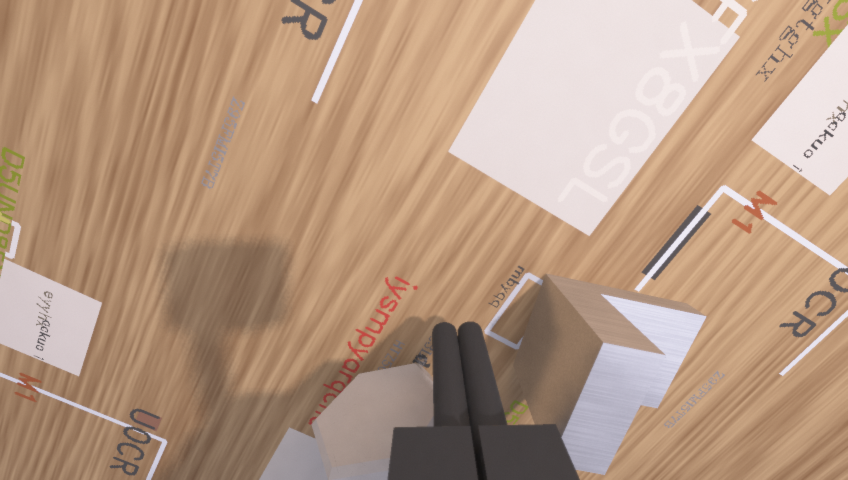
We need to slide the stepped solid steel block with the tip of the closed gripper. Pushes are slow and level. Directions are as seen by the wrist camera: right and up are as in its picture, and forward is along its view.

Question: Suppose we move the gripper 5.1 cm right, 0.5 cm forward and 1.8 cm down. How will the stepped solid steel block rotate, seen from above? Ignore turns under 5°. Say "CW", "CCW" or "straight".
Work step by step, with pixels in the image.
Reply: The push goes from (457, 338) to (564, 373).
In the image, it goes mostly right.
The center of mass is at (591, 355). Projected to the push's height, it's at (599, 366).
The push's line passes below the center of mass.
Pushing right, below the center of mass, turns it counterclockwise.
Answer: CCW

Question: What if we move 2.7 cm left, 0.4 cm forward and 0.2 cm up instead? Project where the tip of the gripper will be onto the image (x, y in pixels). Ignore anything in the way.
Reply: (399, 332)

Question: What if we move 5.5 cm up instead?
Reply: (457, 217)

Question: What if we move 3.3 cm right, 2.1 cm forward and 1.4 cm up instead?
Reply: (516, 299)
